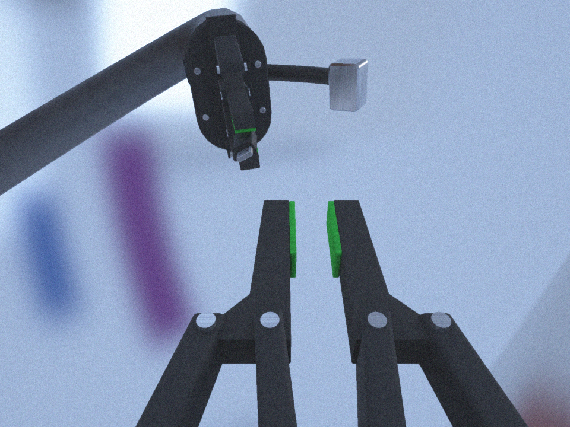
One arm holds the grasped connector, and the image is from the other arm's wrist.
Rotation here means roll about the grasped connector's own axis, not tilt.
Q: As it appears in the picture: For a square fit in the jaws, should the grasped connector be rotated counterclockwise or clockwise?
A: clockwise
